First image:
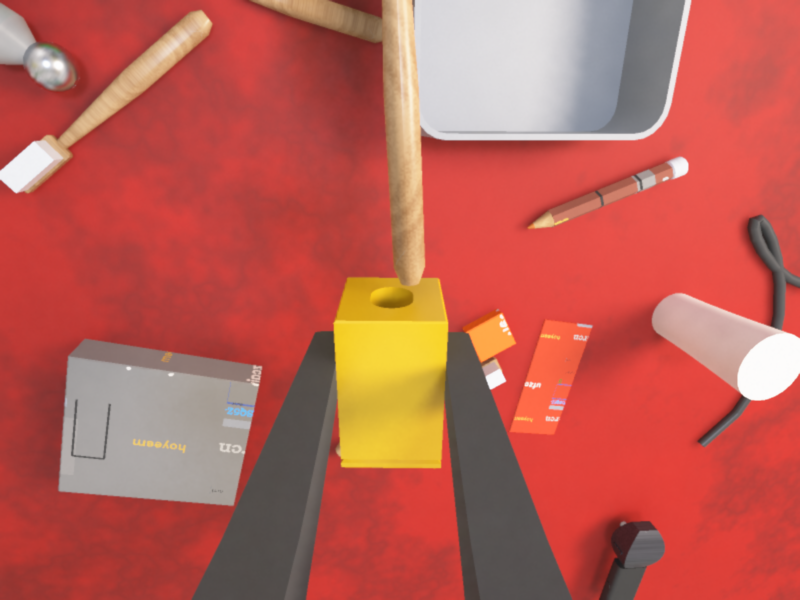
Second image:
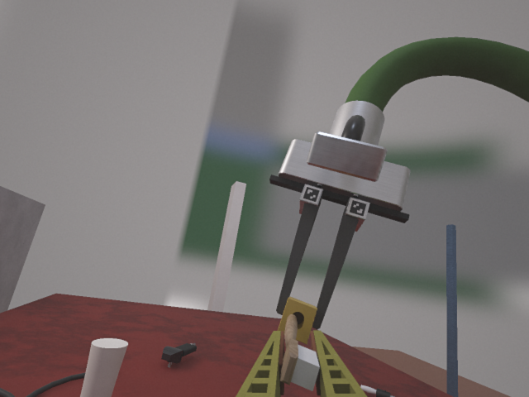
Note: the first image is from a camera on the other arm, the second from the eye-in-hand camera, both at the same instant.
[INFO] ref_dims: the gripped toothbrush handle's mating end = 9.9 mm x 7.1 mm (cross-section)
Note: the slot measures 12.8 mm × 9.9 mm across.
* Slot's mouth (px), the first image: (392, 297)
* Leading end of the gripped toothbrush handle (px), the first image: (409, 281)
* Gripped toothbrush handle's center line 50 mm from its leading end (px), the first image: (398, 37)
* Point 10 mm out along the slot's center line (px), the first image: (392, 255)
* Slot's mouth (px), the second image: (297, 320)
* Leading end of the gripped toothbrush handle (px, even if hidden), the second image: (291, 320)
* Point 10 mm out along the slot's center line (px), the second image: (296, 321)
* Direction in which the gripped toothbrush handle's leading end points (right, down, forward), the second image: [0.10, 0.24, 0.97]
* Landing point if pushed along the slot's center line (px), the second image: (291, 319)
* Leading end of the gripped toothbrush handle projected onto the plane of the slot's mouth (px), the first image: (409, 295)

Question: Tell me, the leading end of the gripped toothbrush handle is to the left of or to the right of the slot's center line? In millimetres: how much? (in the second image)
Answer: Left, 4.3 mm

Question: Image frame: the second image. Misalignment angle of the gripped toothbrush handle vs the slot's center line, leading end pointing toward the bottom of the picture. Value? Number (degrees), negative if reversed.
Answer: -4

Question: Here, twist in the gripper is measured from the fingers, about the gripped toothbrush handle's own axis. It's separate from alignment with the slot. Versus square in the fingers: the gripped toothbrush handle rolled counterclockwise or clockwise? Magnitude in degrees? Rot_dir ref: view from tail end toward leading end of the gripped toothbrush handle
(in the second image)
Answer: Clockwise, 21°

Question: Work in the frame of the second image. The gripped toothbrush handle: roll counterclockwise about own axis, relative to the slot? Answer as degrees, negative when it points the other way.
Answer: 0

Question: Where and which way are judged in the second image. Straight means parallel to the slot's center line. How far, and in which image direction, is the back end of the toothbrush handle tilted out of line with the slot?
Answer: 2° to the right

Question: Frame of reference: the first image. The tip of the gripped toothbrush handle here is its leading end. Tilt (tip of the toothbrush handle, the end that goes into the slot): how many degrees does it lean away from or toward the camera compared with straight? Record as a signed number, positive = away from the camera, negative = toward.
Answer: -3°

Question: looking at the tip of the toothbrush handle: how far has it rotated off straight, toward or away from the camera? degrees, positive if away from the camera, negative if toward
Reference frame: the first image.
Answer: -3°
